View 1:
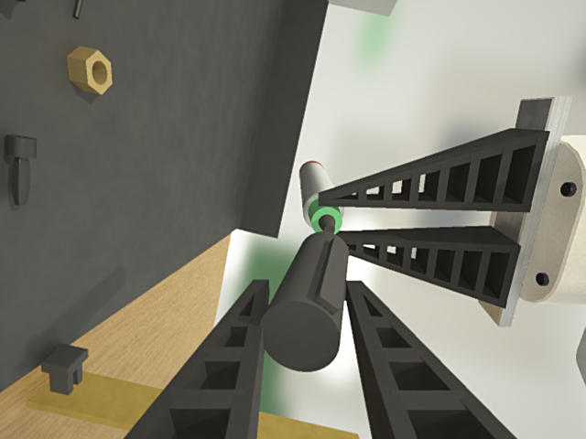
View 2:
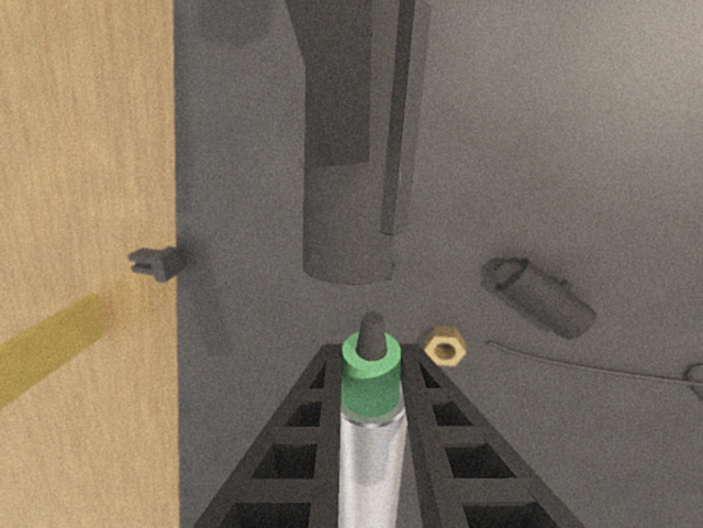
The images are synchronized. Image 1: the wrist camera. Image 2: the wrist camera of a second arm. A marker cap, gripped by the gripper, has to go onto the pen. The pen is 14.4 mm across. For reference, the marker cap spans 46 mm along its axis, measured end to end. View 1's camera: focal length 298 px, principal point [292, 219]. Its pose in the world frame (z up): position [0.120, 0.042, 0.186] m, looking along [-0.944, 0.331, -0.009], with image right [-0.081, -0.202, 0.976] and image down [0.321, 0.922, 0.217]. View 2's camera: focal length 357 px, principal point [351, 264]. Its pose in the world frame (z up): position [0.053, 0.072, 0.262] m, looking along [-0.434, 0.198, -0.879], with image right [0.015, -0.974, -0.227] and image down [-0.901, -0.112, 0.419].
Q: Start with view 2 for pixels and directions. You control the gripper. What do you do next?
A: Tilt the marker cap's rear end 3.1 deg left and 12.4 deg toward the camera, pivoting on its leading end. Shift the marker cap 5.4 mm right and 2.9 mm toward the camera. Then slide it straight on.
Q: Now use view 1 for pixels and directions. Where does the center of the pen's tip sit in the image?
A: [329, 230]
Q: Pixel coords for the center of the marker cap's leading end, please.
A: [323, 254]
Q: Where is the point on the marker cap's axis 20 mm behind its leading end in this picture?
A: [316, 280]
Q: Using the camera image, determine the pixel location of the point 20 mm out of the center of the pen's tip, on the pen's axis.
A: [336, 253]
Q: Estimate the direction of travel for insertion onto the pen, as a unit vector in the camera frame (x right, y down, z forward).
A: [0.00, -0.34, 0.94]
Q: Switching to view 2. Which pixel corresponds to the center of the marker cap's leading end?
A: [346, 269]
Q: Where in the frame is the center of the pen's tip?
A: [372, 317]
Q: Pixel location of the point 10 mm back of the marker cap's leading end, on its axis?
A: [349, 220]
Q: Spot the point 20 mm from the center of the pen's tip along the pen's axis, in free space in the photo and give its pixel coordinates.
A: [375, 231]
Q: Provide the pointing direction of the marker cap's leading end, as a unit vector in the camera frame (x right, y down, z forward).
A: [-0.06, 0.95, 0.31]
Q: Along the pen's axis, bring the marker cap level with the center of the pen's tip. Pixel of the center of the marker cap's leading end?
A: [347, 309]
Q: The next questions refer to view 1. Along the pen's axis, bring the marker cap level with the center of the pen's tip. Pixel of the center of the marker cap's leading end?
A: [321, 243]
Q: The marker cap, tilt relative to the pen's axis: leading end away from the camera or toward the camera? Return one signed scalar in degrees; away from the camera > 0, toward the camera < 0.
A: 6.4
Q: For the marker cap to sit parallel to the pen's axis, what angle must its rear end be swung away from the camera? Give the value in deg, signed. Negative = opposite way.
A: 6.4
